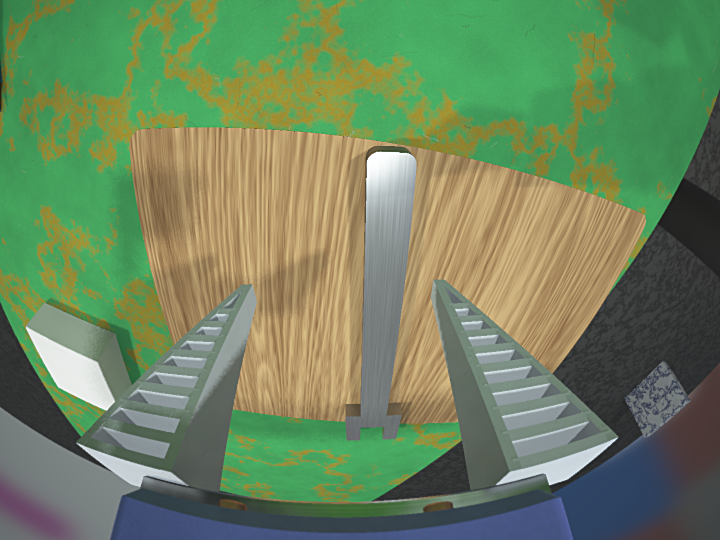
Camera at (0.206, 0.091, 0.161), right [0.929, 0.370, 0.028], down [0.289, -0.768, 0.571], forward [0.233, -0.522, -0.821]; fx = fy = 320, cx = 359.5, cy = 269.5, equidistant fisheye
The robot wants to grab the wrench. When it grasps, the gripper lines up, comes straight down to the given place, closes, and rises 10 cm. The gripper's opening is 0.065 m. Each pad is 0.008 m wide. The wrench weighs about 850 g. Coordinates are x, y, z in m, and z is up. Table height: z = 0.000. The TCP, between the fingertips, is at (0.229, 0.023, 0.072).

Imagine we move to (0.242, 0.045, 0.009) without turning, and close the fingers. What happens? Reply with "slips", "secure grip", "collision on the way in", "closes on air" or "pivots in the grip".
pivots in the grip
